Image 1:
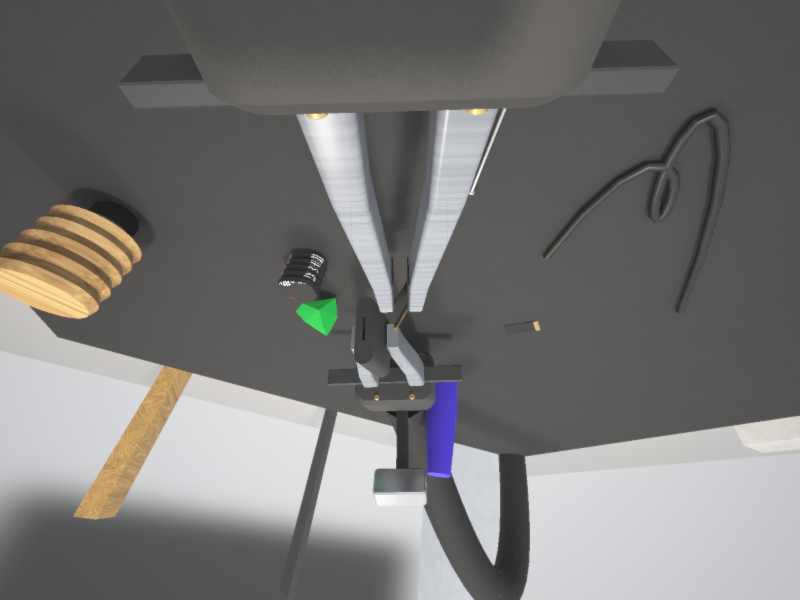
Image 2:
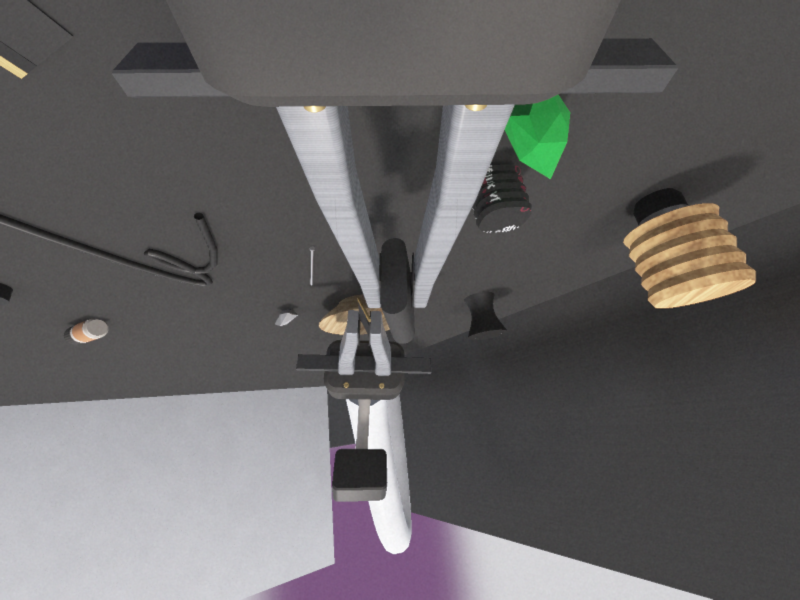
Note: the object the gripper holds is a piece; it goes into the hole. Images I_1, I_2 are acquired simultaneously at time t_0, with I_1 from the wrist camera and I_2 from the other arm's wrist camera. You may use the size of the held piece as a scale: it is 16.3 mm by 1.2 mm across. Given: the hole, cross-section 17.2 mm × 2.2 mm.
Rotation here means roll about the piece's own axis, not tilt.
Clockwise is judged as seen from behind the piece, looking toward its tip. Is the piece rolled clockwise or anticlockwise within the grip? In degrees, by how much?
Clockwise, 28°
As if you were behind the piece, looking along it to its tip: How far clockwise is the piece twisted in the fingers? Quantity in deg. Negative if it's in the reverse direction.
28
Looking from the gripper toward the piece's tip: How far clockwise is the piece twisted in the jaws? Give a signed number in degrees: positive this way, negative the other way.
28
